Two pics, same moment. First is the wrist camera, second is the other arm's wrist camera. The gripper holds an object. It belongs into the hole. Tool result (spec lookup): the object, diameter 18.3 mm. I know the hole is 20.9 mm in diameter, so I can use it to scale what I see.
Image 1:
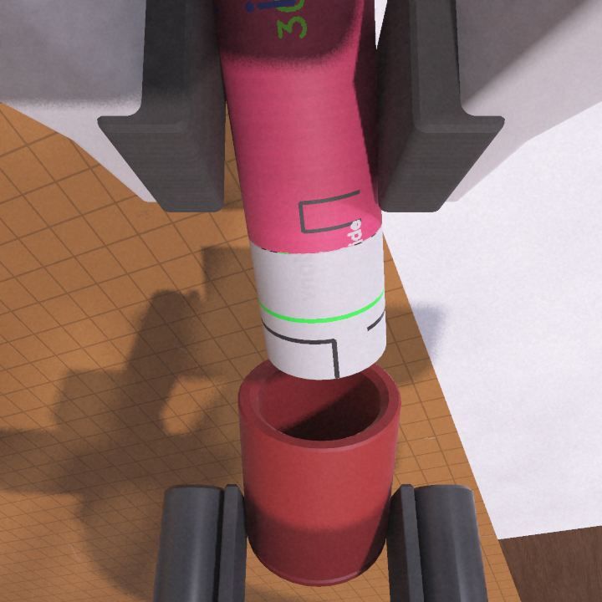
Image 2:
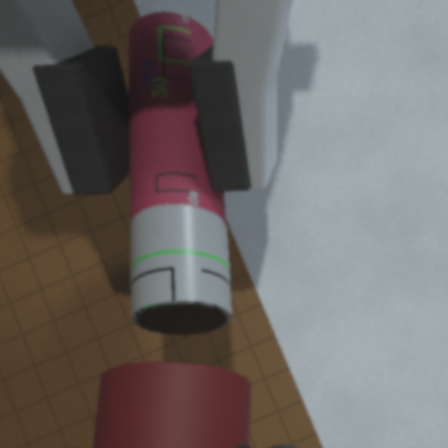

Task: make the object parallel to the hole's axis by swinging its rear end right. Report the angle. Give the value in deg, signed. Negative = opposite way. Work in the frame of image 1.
5.9
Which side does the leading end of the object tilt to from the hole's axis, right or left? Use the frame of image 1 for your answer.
Right
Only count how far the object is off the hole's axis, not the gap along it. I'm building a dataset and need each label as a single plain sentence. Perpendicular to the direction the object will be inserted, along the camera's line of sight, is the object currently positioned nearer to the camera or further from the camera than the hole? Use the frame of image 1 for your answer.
It is positioned nearer to the camera.
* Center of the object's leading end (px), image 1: (326, 344)
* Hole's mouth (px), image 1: (319, 392)
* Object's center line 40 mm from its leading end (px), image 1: (298, 65)
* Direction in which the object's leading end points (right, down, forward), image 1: [0.10, 0.87, 0.49]
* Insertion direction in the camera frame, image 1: [0.00, 0.87, 0.49]
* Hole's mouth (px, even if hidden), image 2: (178, 380)
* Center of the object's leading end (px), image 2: (183, 320)
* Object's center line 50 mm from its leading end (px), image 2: (175, 101)
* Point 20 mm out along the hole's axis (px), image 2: (186, 283)
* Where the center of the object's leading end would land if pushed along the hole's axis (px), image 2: (178, 377)
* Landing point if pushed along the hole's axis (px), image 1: (324, 401)
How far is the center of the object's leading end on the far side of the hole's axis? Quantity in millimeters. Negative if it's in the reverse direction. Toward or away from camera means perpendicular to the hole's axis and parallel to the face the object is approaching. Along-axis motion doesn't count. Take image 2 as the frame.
-2.6
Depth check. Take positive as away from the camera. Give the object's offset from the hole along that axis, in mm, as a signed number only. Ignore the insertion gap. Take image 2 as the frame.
-2.6
